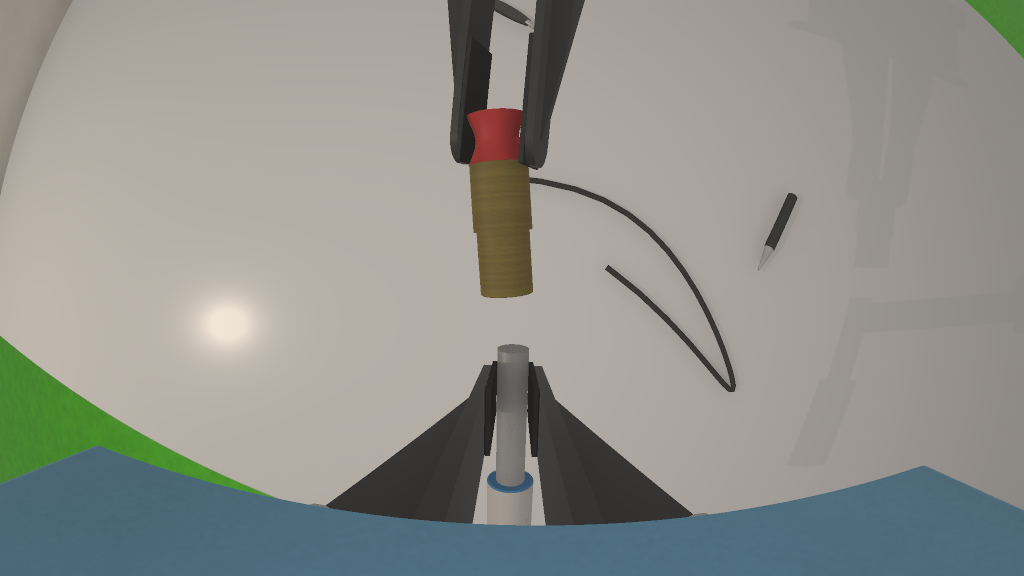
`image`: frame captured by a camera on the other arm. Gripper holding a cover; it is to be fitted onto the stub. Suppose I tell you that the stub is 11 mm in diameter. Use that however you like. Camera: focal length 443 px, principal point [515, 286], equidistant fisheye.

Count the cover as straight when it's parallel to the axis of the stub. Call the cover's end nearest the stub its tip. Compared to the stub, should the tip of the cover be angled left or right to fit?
Left.

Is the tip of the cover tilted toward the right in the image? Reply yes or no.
yes

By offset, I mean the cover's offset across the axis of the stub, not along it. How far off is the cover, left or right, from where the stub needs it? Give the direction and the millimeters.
3 mm left

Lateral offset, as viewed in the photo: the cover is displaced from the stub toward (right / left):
Left

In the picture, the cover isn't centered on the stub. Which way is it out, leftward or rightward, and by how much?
Leftward, 3 mm

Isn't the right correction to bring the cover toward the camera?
No

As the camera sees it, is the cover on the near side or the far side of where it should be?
the near side
